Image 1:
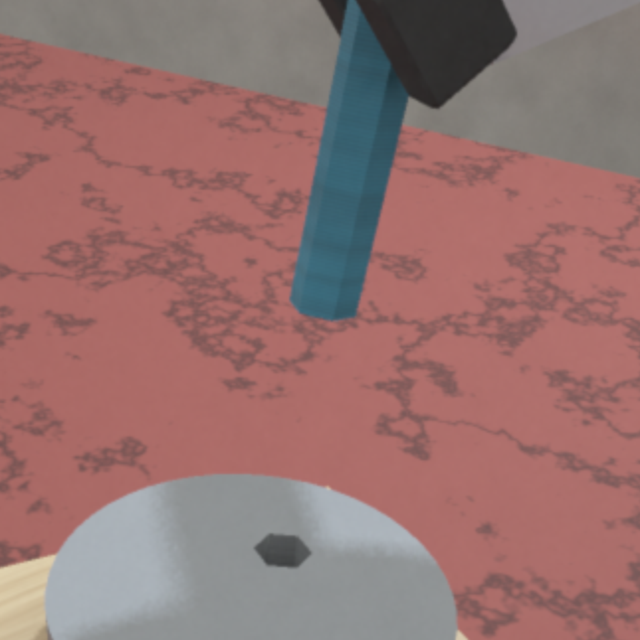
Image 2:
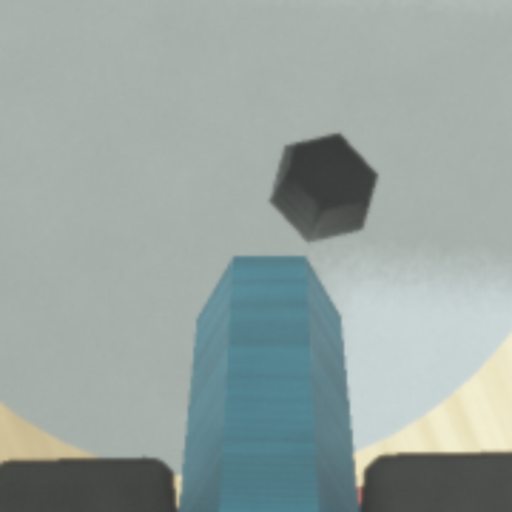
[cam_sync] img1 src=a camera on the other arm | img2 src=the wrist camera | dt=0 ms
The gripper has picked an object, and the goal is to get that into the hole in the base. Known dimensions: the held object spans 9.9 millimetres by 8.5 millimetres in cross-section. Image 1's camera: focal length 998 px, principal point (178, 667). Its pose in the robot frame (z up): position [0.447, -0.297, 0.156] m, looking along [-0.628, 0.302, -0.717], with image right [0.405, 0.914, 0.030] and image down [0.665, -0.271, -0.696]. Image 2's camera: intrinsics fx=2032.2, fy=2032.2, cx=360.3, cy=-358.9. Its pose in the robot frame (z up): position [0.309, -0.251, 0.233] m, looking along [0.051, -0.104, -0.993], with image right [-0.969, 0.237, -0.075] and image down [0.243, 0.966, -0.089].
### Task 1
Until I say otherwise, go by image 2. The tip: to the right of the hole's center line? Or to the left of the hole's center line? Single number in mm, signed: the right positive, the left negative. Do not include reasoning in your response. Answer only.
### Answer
0
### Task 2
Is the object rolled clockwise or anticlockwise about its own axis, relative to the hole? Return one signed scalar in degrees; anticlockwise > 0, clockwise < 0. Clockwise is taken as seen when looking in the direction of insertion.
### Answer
-14.0
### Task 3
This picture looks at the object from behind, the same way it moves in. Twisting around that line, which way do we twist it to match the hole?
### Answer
Counterclockwise.
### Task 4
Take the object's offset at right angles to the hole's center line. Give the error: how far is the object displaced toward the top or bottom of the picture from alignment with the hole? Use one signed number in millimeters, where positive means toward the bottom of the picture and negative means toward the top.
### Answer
+1 mm
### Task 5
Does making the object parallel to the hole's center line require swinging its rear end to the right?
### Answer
no
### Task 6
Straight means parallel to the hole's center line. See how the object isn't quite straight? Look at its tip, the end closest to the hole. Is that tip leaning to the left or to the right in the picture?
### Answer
Left
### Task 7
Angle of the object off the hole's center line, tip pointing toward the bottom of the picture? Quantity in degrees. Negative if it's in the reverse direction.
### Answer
-7.1
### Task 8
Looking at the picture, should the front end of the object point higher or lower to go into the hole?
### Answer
lower
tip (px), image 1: (321, 310)
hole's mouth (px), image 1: (282, 550)
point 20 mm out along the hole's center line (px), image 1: (296, 451)
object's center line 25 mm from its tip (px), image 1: (365, 112)
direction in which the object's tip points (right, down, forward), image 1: [-0.13, 0.78, 0.61]
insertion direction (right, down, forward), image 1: [-0.03, 0.70, 0.72]
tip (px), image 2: (269, 316)
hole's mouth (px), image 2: (323, 187)
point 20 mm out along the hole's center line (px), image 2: (300, 232)
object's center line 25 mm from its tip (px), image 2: (269, 478)
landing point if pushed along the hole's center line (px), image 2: (326, 199)
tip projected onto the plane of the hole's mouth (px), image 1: (288, 548)
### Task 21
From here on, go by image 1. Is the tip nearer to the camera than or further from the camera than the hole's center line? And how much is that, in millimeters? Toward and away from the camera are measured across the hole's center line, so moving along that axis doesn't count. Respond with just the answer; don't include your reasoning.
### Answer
further, 1 mm
